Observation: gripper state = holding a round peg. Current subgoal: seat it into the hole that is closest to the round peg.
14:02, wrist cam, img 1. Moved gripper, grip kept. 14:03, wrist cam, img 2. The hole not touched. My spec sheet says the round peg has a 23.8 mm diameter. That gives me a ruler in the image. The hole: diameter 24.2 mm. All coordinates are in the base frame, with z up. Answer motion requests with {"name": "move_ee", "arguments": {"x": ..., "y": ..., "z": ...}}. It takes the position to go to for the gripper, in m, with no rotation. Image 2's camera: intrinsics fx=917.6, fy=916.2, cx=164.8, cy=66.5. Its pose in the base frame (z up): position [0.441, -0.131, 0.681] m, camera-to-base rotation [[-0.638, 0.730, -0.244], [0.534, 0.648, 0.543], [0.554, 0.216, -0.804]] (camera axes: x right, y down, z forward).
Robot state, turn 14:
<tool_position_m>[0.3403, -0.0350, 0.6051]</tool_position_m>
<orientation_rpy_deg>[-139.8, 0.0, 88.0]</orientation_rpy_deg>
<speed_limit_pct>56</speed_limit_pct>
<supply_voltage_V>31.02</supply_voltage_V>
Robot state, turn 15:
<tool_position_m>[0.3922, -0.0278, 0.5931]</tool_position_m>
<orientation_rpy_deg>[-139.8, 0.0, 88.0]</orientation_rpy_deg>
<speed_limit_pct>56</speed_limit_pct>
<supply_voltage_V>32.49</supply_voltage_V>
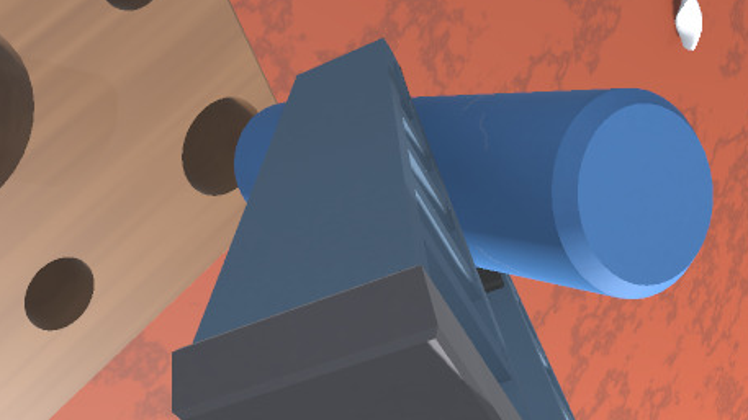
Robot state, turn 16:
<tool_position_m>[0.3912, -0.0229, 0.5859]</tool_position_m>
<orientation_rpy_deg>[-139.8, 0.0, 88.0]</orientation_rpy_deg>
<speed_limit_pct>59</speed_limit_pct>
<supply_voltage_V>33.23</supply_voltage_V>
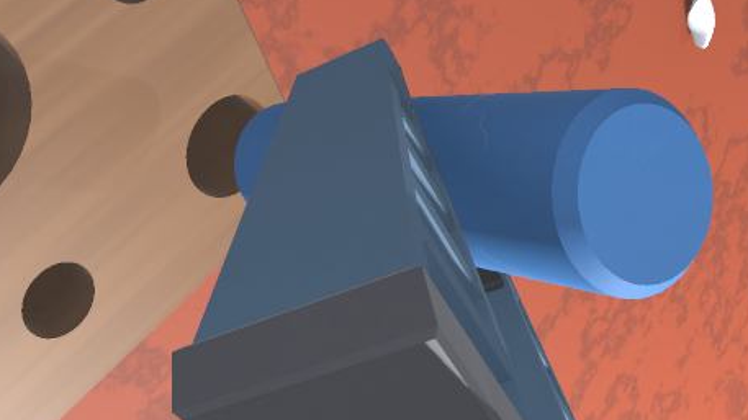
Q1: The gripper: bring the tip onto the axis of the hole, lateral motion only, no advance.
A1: {"name": "move_ee", "arguments": {"x": 0.3898, "y": -0.0139, "z": 0.5859}}

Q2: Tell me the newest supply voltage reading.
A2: 33.23 V

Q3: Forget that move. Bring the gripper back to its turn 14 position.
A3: {"name": "move_ee", "arguments": {"x": 0.3403, "y": -0.0350, "z": 0.6051}}

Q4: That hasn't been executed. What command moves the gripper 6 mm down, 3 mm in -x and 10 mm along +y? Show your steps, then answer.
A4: Now at [0.3912, -0.0229, 0.5859]
Move by [-0.0030, 0.0100, -0.0060]
x: 0.3912 - 0.0030 = 0.3882
y: -0.0229 + 0.0100 = -0.0129
z: 0.5859 - 0.0060 = 0.5799
So: {"name": "move_ee", "arguments": {"x": 0.3882, "y": -0.0129, "z": 0.5799}}
